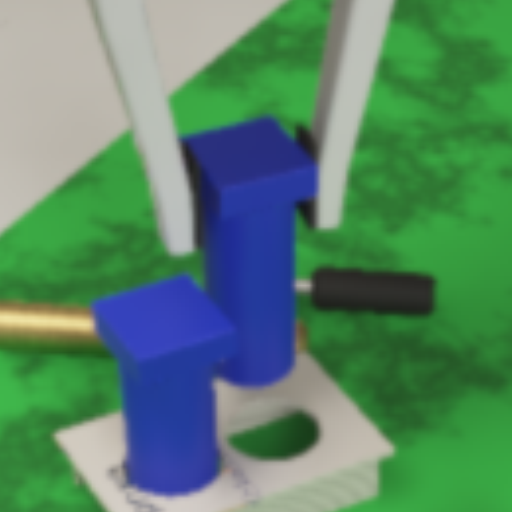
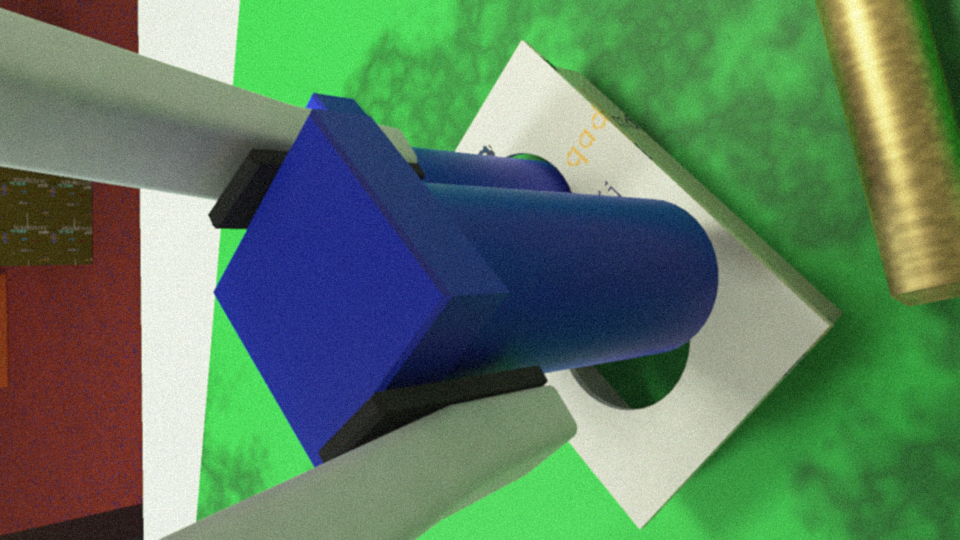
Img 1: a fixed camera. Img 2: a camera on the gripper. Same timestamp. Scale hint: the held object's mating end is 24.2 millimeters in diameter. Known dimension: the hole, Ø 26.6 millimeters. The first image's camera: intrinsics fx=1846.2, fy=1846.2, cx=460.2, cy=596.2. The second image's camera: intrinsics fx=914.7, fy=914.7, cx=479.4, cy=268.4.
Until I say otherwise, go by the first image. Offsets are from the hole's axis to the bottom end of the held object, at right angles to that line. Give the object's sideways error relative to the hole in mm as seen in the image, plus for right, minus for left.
-5.7 mm
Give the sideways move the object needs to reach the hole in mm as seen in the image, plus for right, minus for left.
+5.7 mm
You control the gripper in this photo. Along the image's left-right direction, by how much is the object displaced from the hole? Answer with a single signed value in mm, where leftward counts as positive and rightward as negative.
+5.7 mm
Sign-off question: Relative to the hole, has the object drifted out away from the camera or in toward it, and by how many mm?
Out away from the camera, 15.3 mm
